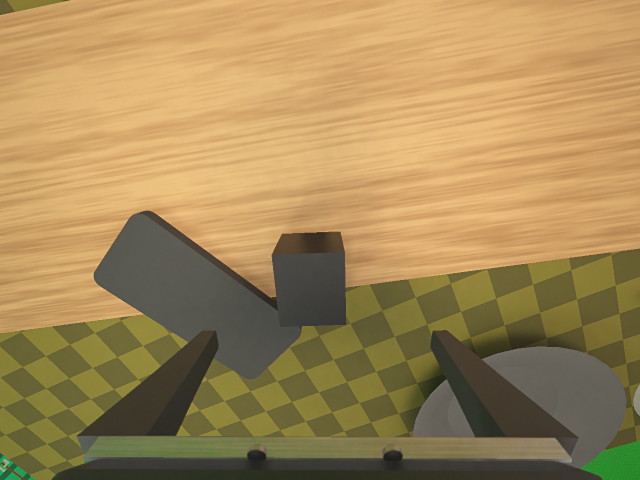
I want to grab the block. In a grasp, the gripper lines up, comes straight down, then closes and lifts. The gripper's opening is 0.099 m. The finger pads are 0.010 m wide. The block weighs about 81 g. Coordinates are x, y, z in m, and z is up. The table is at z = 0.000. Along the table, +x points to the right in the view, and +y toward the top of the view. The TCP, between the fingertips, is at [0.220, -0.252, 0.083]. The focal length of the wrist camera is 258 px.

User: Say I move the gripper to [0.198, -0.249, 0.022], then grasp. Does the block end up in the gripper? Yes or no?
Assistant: Yes
